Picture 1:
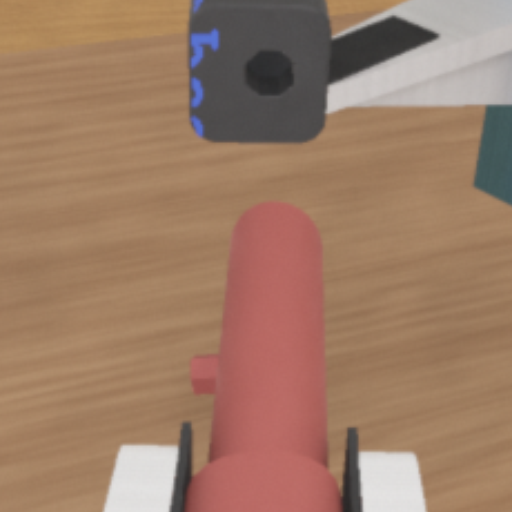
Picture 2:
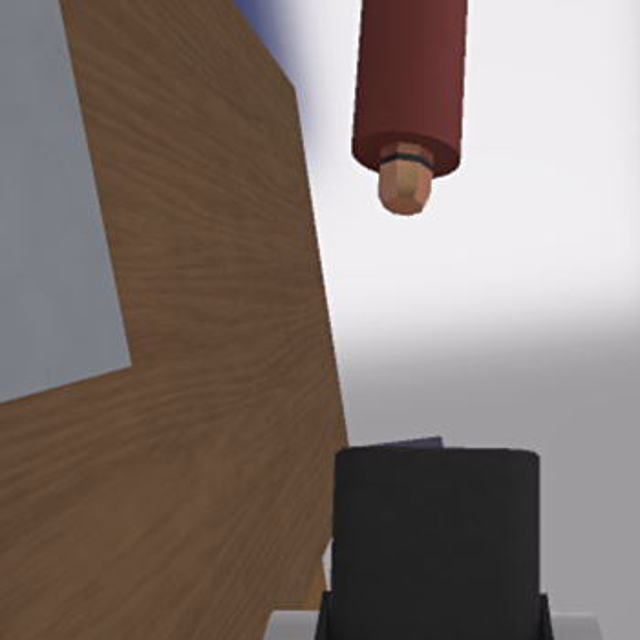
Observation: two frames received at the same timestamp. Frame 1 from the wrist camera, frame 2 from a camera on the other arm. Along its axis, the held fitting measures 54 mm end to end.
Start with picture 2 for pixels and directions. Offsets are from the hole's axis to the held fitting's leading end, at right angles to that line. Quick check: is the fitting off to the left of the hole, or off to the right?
It's off to the left.
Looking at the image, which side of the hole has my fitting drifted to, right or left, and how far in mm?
Left, 4.2 mm
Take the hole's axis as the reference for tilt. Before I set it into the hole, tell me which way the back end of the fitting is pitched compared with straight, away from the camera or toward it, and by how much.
Away from the camera by 3.1°
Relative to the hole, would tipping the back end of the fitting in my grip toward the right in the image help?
No
